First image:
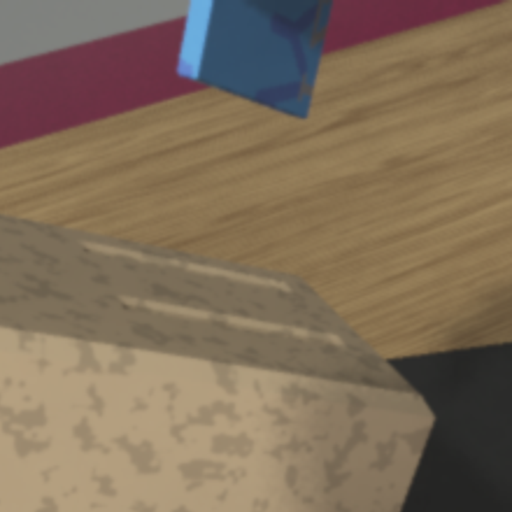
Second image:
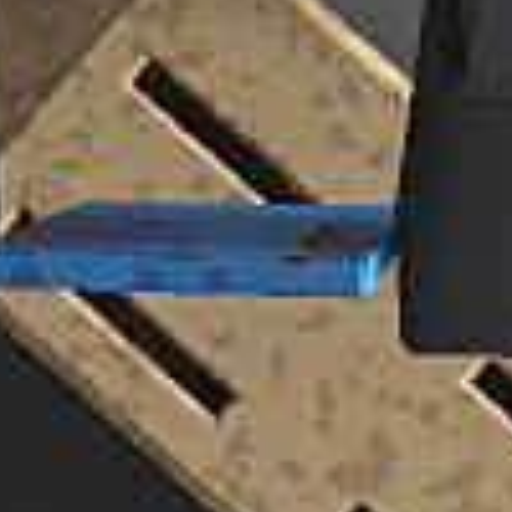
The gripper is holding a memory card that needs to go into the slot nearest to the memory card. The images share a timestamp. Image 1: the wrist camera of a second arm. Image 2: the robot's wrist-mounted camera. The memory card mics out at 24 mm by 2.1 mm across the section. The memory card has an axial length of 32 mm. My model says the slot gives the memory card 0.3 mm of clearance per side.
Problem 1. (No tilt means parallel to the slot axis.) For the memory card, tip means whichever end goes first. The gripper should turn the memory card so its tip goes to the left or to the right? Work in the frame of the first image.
So the tip goes to the left.
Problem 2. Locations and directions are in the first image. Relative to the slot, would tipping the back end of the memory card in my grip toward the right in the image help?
Yes
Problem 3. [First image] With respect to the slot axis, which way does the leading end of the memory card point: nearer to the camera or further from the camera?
Nearer
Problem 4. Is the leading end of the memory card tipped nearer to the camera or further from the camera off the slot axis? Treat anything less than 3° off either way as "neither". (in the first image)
Nearer
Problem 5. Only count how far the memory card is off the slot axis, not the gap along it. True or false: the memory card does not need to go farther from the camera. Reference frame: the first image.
True
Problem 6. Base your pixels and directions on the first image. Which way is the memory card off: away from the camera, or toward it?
away
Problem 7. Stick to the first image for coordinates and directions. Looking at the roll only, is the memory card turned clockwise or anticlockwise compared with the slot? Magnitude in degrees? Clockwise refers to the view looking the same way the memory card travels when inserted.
Anticlockwise, 40.2°
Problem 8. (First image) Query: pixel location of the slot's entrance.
(236, 322)
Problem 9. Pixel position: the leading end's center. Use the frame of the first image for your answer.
(247, 99)
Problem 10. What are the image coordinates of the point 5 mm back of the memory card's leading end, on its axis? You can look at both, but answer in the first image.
(258, 46)
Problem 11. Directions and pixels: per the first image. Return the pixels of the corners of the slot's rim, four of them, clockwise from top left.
(121, 297), (333, 336), (342, 345), (128, 307)
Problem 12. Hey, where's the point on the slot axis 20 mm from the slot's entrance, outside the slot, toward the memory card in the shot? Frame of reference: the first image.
(291, 135)
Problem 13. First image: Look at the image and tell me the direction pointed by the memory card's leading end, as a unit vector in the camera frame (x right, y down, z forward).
[-0.24, 0.94, 0.26]
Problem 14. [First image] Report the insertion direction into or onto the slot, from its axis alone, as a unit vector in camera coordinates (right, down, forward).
[-0.32, 0.85, 0.41]
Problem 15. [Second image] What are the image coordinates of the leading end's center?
(246, 217)
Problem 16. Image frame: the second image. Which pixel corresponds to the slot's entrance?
(247, 165)
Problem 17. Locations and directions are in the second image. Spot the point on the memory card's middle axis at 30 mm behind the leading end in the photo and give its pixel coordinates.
(160, 270)
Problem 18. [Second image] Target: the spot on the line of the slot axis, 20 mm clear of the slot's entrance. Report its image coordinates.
(237, 147)
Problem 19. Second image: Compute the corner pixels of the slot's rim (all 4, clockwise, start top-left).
(150, 58), (365, 248), (344, 272), (129, 82)
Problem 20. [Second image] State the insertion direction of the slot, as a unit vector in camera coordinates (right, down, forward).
[0.10, -0.09, 0.99]
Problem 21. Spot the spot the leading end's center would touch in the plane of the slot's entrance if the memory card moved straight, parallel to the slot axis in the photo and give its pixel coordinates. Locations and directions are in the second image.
(256, 227)
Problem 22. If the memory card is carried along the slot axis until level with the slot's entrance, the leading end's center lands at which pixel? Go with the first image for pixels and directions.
(191, 304)
